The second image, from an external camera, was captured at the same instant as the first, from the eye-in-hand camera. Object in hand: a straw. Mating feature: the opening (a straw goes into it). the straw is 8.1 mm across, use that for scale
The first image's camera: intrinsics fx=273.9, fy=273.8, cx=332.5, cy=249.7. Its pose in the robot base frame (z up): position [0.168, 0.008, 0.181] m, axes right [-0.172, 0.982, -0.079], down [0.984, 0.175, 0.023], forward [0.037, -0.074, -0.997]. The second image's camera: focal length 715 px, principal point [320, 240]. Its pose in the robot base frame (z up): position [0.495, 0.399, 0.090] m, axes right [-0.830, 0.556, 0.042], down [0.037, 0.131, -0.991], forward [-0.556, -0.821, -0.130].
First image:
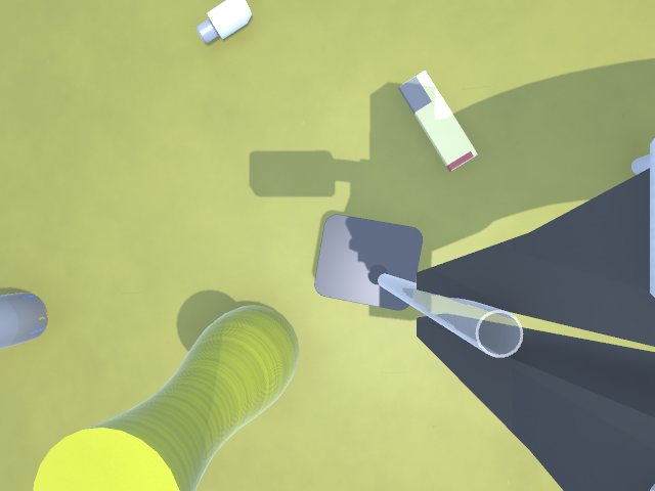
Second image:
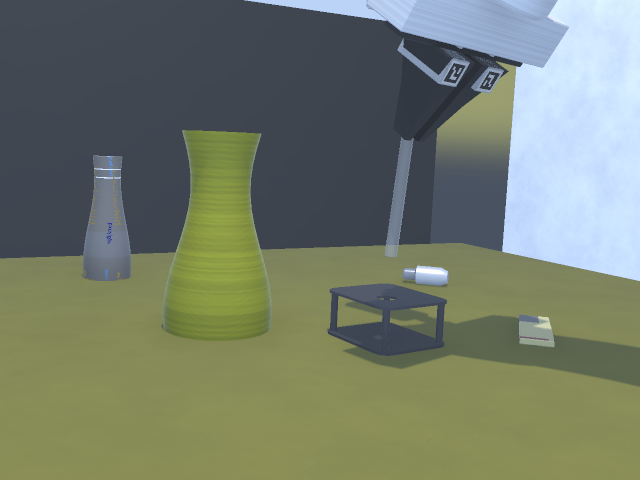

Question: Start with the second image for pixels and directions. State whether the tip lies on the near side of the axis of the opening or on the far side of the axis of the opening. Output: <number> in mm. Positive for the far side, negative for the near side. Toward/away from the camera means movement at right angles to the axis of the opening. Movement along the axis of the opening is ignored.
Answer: -1.0
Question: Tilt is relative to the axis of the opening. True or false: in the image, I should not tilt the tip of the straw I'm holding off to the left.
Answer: True
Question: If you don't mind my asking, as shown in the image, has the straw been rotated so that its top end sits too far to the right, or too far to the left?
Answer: Its top end sits 5° too far to the right.
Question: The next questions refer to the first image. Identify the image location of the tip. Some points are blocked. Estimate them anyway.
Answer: [384, 280]
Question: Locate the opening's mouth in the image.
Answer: [378, 274]
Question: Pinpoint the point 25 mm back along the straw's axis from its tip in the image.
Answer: [393, 284]
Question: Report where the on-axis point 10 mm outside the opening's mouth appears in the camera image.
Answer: [379, 276]
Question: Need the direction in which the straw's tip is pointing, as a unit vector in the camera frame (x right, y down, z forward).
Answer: [0.02, 0.03, 1.00]
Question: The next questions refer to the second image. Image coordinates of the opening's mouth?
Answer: [386, 297]
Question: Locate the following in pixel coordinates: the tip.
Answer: [390, 256]
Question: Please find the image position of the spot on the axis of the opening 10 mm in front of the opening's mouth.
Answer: [387, 283]
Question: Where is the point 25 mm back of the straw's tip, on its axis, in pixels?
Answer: [395, 219]
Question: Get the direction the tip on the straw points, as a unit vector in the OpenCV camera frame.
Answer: [-0.13, 0.98, 0.14]
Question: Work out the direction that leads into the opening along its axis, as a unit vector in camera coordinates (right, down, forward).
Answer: [-0.04, 0.99, 0.13]
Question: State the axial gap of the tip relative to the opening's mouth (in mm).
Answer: 29.1
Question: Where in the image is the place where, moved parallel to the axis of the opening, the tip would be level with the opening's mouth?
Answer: [388, 298]
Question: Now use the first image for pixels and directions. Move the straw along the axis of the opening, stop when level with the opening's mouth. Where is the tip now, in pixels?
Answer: [380, 275]
